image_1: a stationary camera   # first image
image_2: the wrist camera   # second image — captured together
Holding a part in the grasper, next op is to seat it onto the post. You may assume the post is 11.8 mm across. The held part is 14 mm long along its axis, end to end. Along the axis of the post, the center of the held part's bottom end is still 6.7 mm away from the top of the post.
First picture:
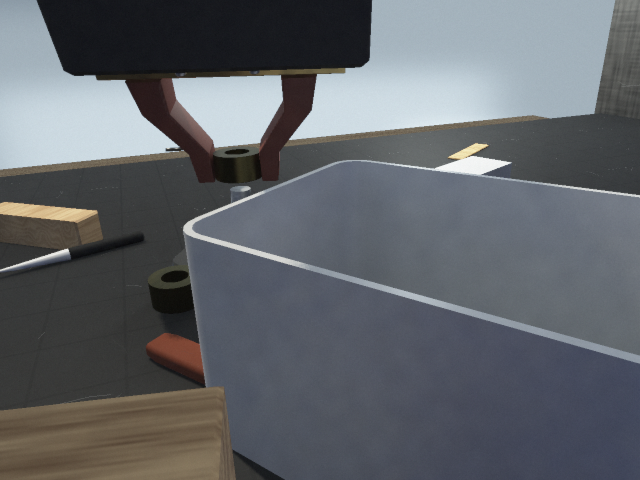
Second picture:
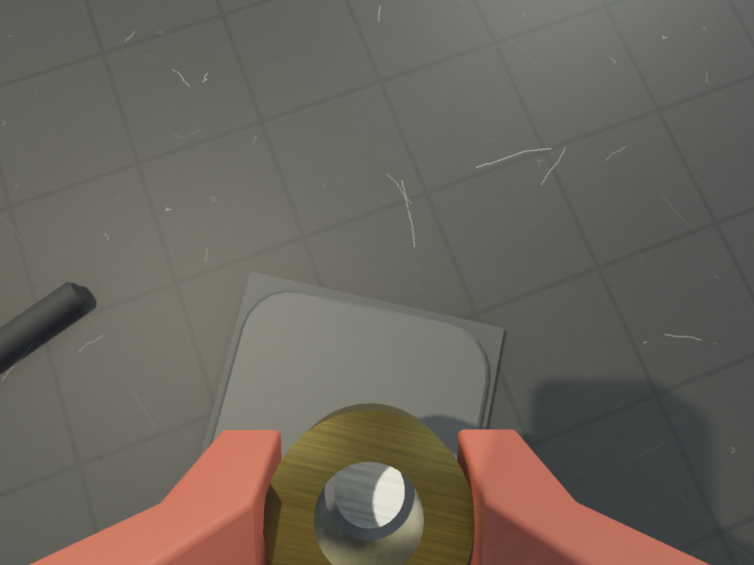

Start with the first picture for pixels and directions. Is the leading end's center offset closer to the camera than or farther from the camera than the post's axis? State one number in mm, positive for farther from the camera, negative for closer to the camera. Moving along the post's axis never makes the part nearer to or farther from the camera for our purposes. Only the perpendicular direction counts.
1.3
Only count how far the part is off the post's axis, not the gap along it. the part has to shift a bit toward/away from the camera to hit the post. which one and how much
toward, 1.3 mm
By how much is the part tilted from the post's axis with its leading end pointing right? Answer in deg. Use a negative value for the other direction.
1
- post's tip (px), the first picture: [240, 188]
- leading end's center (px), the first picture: [239, 176]
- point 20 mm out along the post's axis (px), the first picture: [237, 154]
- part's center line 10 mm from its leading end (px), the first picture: [237, 159]
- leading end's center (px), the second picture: [369, 491]
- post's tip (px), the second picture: [369, 490]
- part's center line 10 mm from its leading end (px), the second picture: [369, 509]
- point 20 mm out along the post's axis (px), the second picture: [369, 527]
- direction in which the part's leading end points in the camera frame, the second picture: [-0.01, 0.17, 0.99]
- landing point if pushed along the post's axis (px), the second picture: [369, 482]
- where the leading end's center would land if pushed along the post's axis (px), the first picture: [240, 188]
